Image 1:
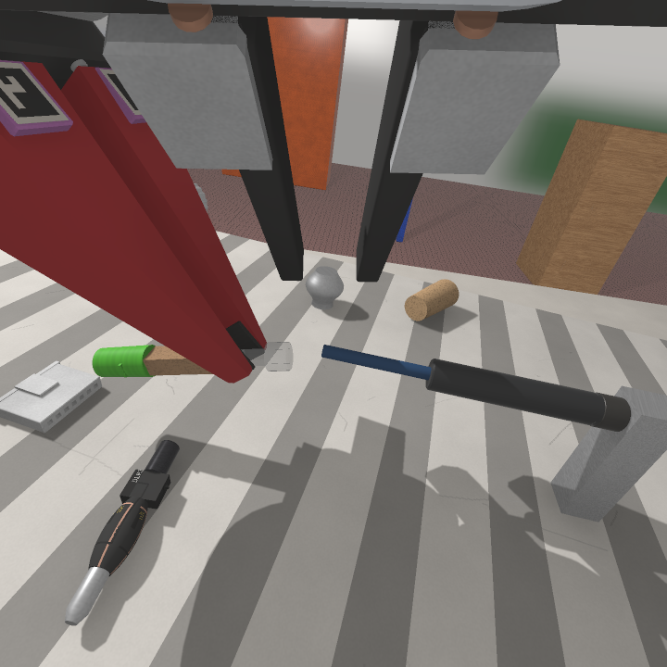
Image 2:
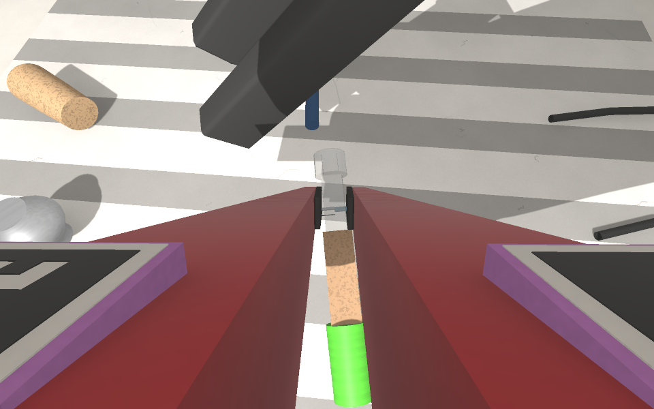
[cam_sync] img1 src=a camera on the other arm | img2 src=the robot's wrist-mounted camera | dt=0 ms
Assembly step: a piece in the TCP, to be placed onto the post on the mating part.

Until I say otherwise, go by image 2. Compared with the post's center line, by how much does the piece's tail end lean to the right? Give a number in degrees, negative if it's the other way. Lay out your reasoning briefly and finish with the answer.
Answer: Leading end at [329, 153]
50 mm back along its center line: [343, 297]
If it were straight, that would be at [332, 295]
The difference has a component of 12.8 px to the right
At about 3.24 px/mm, that's 12.8 / 3.24 = 4.0 mm
Its tail end leans asin(4.0 / 50) = 5° that way, so its leading end points to the left
Answer: 5
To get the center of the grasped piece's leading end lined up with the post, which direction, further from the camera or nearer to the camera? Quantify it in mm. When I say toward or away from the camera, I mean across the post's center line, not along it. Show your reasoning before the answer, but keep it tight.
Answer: Image 2: leading end at [329, 153], post at [312, 125]
Image 1: leading end at [289, 356], post at [322, 350]
Let g be the gap along the axis, d the offset away from image 2's camera, and s the offset to the right in image 2
s ≈ 6.1 mm
In image 2 it looks 9.7 mm out along the axis: 0.76 g + 0.64 d - 0.02 s = 9.7
In image 1 it looks 12.1 mm out along the axis: 1.0 g - 0.06 d + 0.08 s = 12.1
Solving: g = 11.7 mm, d = 1.5 mm
Answer: 1.5 mm nearer
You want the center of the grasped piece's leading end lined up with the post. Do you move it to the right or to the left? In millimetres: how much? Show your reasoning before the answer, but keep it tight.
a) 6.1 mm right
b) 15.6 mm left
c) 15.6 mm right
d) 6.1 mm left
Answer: Leading end at [329, 153], post at [312, 125]
Gap along the axis ≈ 11.8 mm
Pushed straight on, it lands at [328, 127]
Its miss has a component of 16.3 px to the right
Scale that way ≈ 2.69 px/mm
Offset = 16.3 / 2.69 = 6.1 mm
Answer: d
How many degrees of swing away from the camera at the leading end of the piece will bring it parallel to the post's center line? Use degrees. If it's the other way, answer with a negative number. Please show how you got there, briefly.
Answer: If it were straight, the piece would be seen about 55° from end-on
It's seen about 69° from end-on
Its tail end leans 69 - 55 = 14° further from the camera, so its leading end points nearer to the camera
Answer: 14
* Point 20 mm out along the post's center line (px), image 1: [274, 340]
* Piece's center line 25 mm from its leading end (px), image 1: [228, 358]
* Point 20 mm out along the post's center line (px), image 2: [311, 171]
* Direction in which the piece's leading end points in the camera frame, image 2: [-0.09, -0.97, 0.21]
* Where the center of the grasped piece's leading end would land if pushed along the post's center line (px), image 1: [319, 362]
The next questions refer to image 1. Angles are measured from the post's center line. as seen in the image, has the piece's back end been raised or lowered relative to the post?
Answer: it's been lowered.
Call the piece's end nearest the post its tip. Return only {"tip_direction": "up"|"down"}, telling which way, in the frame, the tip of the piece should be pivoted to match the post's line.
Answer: {"tip_direction": "down"}
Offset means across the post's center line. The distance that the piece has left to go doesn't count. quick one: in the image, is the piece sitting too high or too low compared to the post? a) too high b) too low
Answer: b
